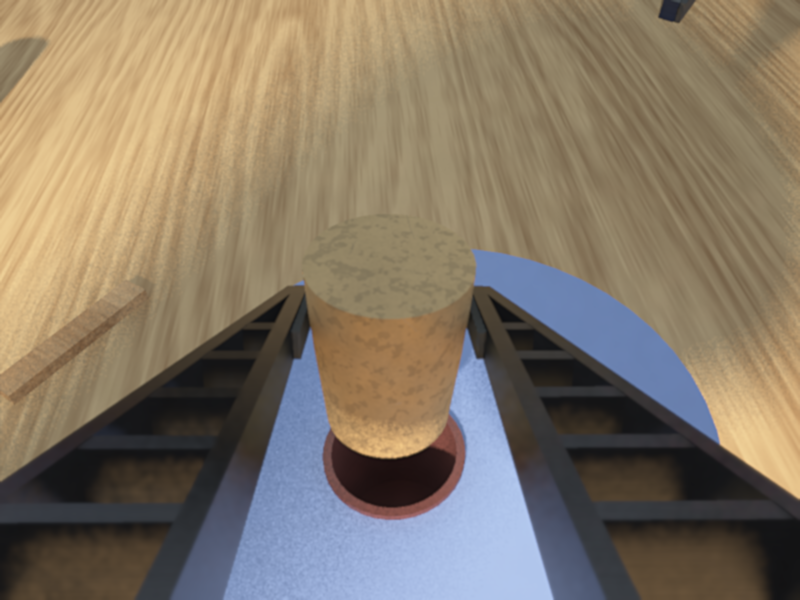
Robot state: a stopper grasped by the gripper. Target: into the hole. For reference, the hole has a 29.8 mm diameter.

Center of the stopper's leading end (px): [387, 407]
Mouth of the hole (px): [393, 450]
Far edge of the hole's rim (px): [389, 399]
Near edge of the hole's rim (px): [398, 507]
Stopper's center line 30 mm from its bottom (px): [388, 300]
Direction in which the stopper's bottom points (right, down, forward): [-0.02, 0.77, 0.64]
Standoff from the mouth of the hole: 19.7 mm
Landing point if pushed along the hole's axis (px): [392, 458]
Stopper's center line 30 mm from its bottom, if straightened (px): [379, 309]
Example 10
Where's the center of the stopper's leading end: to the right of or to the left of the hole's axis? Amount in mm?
Left, 0.5 mm
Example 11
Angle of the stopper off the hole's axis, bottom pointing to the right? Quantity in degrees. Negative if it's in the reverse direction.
-3.8
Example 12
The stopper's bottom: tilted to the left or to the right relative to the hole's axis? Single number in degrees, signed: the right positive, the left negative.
-3.8
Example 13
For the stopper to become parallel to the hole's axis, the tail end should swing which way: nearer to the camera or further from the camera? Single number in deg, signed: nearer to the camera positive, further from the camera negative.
4.2
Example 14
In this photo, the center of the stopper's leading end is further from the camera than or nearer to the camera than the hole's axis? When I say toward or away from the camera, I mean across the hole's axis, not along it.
Nearer
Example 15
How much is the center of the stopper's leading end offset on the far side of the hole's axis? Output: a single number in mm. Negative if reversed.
-2.2
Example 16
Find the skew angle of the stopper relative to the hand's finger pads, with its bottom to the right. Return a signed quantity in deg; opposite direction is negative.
-0.5
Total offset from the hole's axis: 2.2 mm
